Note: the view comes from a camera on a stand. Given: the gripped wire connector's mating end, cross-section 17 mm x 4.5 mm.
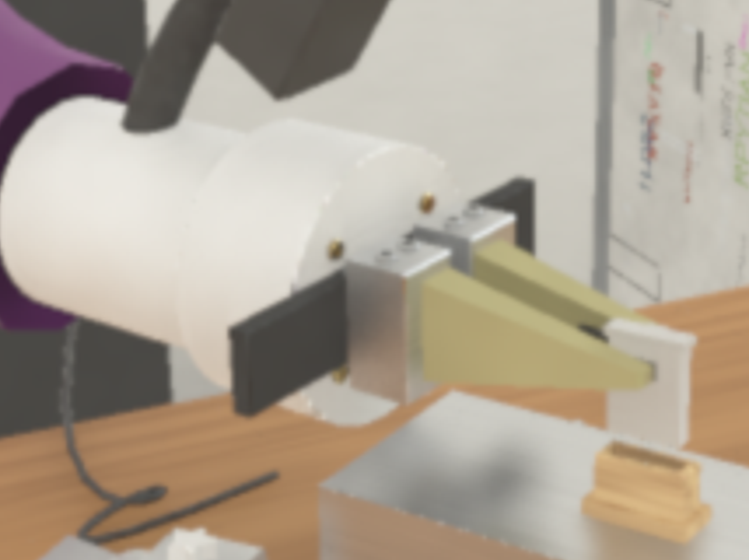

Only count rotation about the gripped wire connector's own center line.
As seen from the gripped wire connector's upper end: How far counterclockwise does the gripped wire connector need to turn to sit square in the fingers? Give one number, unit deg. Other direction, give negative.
-4.5
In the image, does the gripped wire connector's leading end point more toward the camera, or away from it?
away
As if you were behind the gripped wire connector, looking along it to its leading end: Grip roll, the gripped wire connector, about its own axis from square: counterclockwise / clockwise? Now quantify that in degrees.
counterclockwise, 4.5°
